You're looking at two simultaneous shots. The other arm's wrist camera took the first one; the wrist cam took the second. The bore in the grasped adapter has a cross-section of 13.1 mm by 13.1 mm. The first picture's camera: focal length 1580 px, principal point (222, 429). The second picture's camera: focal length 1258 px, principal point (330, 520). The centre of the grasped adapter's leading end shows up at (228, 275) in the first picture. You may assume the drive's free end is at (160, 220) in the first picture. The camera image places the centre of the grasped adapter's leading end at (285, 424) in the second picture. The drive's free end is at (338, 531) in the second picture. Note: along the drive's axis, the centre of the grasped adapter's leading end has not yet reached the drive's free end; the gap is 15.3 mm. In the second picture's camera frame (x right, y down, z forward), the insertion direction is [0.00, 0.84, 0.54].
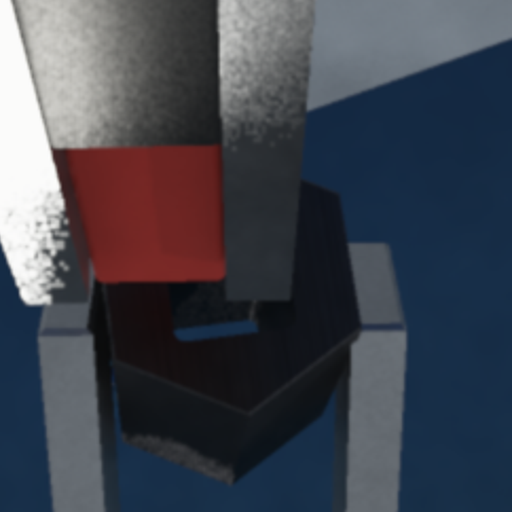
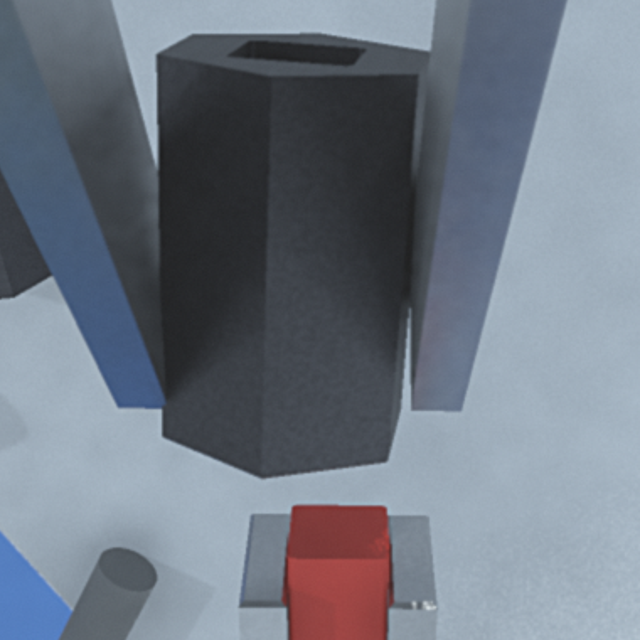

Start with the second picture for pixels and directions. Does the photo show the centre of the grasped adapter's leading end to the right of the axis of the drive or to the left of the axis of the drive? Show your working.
Leading end at (285, 424), drive at (338, 531)
Gap along the axis ≈ 15.3 mm
Pushed straight on, it lands at (288, 530)
Its miss has a component of 50.8 px to the left
Scale that way ≈ 7.8 px/mm
Offset = 50.8 / 7.8 = 6.5 mm
Final answer: Left
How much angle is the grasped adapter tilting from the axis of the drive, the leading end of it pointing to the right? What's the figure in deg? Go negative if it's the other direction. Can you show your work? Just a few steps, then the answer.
Leading end at (285, 424)
30 mm back along its center line: (294, 176)
If it were straight, that would be at (280, 181)
The difference has a component of 13.9 px to the right
At about 9.13 px/mm, that's 13.9 / 9.13 = 1.5 mm
Its back end leans asin(1.5 / 30) = 3° that way, so its leading end points to the left
Final answer: -3
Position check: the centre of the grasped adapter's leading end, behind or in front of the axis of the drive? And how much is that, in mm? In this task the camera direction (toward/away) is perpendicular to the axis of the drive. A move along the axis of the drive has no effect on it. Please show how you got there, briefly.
The second picture: leading end at (285, 424), drive at (338, 531)
The first picture: leading end at (228, 275), drive at (160, 220)
Let g be the gap along the axis, d the offset away from the second picture's camera, and s the offset to the right in the second picture
s ≈ -6.5 mm
In the second picture it looks 12.9 mm out along the axis: 0.84 g + 0.55 d + 0.01 s = 12.9
In the first picture it looks 6.7 mm out along the axis: 0.4 g - 0.91 d - 0.13 s = 6.7
Solving: g = 15.3 mm, d = 0.3 mm
Final answer: Behind, 0.3 mm
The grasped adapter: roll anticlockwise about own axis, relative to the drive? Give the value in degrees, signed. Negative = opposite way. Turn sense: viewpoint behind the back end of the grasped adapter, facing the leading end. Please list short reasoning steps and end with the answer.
Across its leading end, its midline runs from (178, 413) to (394, 436)
Matched to the drive, that would run from (175, 418) to (395, 430)
So it's rolled about 8° clockwise
Final answer: -8
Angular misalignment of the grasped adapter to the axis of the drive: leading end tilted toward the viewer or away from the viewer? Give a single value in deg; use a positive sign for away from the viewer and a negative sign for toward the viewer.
-4
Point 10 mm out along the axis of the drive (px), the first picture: (164, 258)
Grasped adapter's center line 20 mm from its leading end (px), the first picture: (221, 326)
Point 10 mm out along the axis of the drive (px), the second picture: (339, 463)
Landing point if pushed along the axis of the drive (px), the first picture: (227, 217)
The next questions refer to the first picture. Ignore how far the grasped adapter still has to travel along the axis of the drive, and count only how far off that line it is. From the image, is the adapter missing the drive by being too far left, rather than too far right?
No
